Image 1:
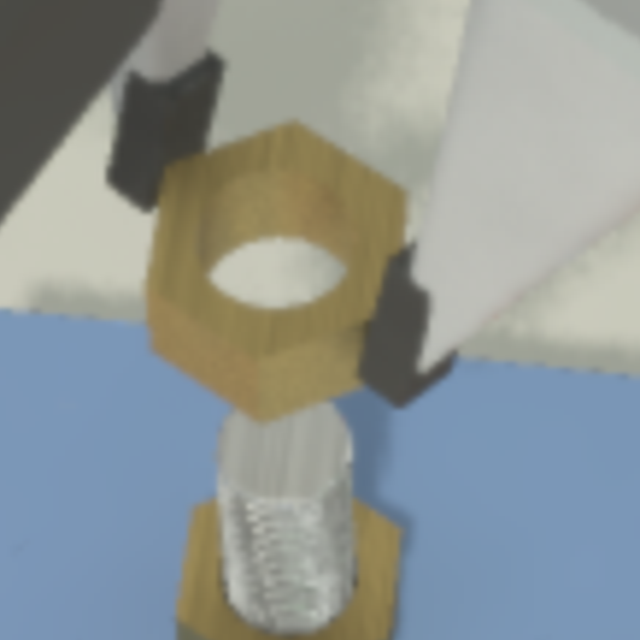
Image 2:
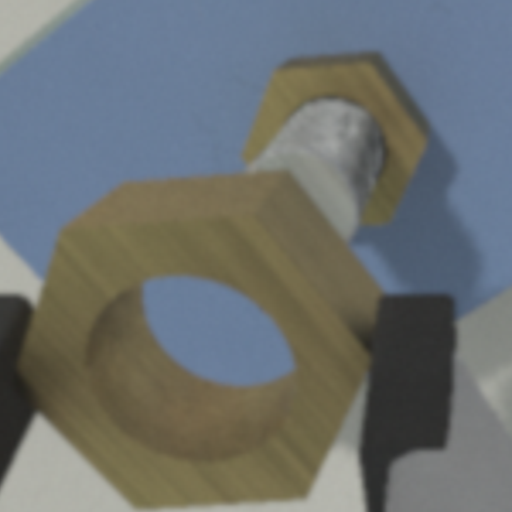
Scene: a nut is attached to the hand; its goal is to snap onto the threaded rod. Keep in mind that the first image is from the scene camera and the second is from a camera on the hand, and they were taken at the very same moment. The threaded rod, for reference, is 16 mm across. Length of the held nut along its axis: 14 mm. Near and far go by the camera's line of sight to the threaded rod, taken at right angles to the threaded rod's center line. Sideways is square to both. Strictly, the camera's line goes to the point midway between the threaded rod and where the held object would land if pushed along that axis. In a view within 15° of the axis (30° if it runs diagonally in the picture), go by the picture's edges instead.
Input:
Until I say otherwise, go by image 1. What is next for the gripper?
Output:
It's lined up and straight, so guide it straight on.
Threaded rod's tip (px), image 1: [283, 444]
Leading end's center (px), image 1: [279, 305]
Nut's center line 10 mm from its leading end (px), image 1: [277, 256]
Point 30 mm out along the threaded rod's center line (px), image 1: [276, 307]
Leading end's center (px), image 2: [233, 306]
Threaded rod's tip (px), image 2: [297, 209]
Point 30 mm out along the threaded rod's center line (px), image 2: [239, 303]
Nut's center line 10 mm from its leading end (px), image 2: [203, 353]
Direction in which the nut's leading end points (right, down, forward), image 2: [0.00, -0.40, 0.92]
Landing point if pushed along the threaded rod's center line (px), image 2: [293, 209]
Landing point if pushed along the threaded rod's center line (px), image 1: [285, 447]
